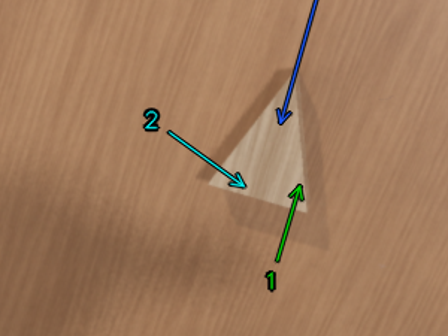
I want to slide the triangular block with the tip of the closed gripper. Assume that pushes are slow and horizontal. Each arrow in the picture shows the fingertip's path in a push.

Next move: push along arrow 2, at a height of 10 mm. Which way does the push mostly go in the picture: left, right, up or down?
right

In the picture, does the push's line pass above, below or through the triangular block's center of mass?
Below it

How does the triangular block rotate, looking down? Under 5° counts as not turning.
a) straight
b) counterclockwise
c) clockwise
b
